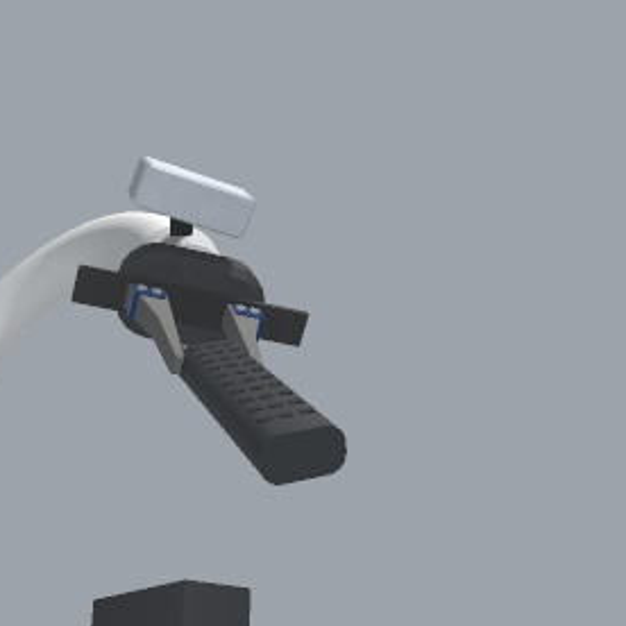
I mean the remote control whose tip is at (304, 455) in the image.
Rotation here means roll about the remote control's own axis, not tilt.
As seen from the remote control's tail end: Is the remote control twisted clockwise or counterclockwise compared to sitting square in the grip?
Clockwise
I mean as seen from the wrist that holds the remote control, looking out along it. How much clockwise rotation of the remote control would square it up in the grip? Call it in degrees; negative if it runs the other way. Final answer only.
-19.0
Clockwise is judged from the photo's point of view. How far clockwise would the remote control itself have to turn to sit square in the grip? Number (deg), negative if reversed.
19.0
